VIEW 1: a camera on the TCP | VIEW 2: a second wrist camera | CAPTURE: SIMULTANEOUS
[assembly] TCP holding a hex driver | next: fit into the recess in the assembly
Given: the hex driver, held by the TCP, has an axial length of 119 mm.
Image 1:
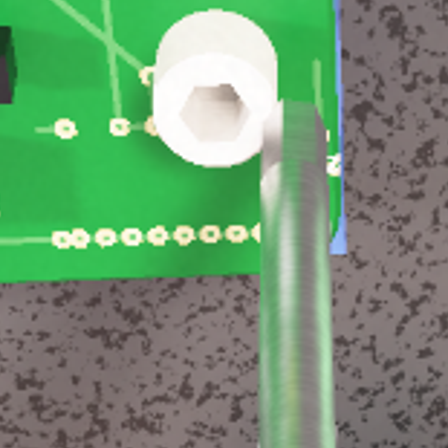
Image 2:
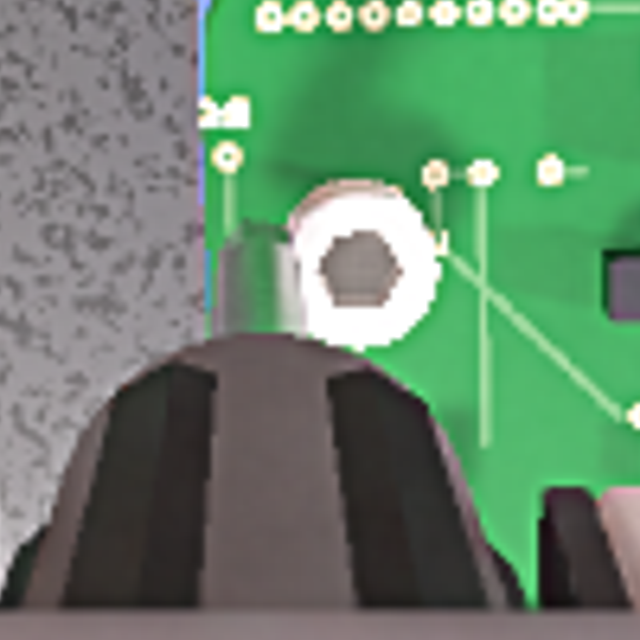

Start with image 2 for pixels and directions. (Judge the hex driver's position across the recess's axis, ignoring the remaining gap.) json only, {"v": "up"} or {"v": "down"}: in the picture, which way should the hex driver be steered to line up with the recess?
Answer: {"v": "down"}

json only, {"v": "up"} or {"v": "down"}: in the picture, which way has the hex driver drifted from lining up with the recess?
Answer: {"v": "up"}

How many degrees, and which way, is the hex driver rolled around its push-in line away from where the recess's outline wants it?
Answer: 11° clockwise.
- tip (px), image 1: (294, 125)
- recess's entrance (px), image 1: (215, 113)
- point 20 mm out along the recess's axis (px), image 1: (210, 248)
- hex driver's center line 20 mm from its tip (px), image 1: (295, 259)
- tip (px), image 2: (259, 256)
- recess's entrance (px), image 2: (359, 271)
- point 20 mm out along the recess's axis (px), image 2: (372, 327)
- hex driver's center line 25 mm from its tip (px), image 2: (260, 326)
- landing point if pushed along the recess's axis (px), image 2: (259, 256)
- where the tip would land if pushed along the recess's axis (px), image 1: (294, 124)
